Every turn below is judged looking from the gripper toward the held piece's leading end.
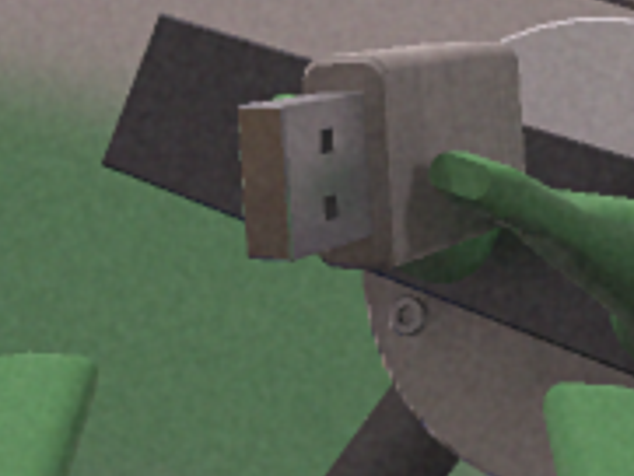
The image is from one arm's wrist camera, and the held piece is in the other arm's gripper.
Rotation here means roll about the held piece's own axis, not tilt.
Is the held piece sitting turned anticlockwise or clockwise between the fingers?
Clockwise
